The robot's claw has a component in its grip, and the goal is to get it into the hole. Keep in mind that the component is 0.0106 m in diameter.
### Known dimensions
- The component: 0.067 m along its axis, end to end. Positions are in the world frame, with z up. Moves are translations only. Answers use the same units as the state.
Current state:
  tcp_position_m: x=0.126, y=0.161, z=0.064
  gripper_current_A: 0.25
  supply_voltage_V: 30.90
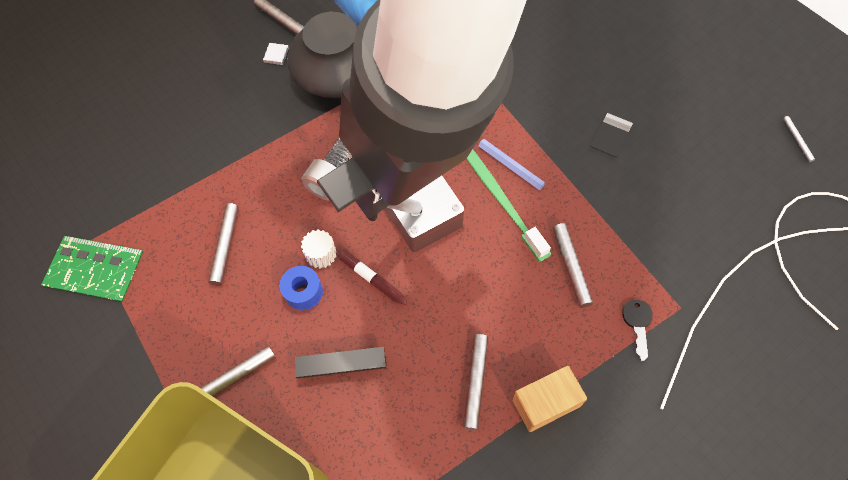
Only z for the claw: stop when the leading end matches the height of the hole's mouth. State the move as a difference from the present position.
x=0.000, y=0.000, z=-0.005

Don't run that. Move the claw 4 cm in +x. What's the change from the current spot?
x=0.040, y=0.000, z=0.000
